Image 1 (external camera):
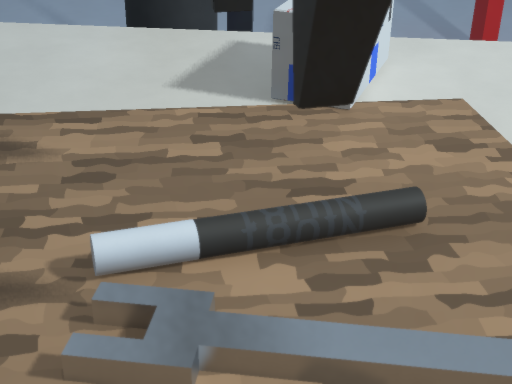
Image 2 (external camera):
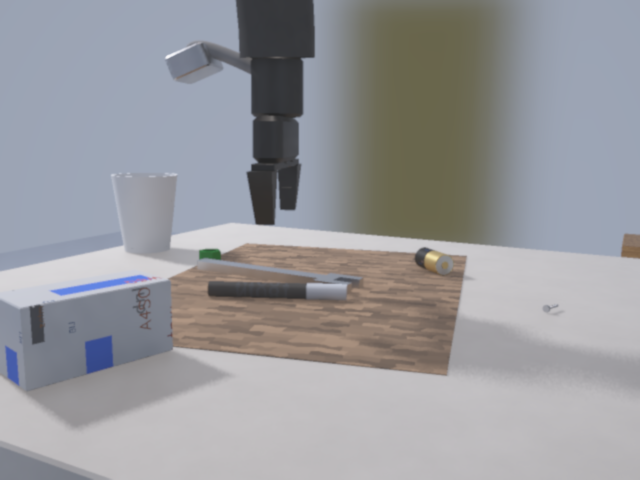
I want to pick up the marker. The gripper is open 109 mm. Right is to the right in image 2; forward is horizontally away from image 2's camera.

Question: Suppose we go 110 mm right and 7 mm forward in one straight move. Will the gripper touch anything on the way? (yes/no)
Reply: no
